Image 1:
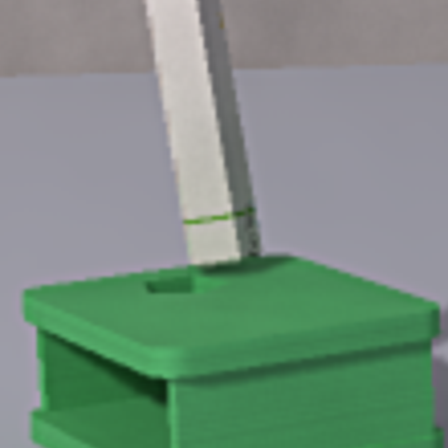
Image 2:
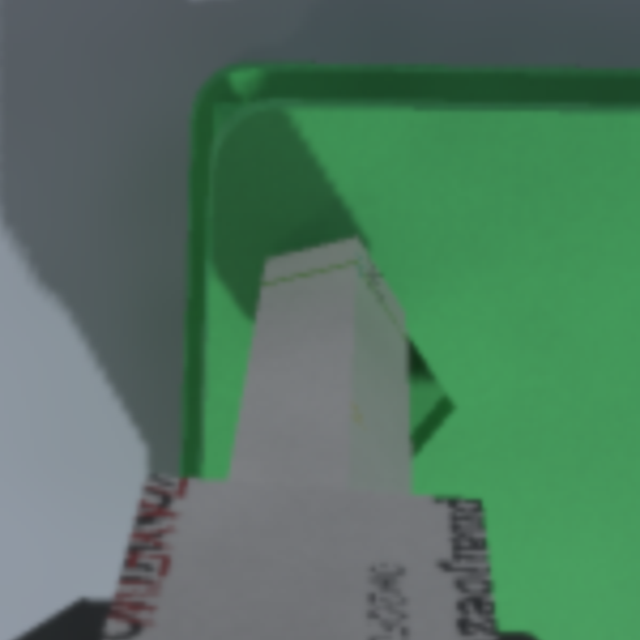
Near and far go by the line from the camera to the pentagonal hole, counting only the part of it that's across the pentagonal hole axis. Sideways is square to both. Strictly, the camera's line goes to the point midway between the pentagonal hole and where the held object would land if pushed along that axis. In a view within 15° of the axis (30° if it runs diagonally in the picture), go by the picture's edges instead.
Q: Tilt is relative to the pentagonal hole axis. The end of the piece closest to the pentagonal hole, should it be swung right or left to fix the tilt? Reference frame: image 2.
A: It should be swung left.
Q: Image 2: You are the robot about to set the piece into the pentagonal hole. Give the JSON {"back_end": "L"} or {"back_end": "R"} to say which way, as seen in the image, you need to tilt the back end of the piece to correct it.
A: {"back_end": "R"}
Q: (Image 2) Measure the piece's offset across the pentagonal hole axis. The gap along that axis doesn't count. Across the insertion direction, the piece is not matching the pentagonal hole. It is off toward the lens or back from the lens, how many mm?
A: Toward the lens, 12.2 mm.
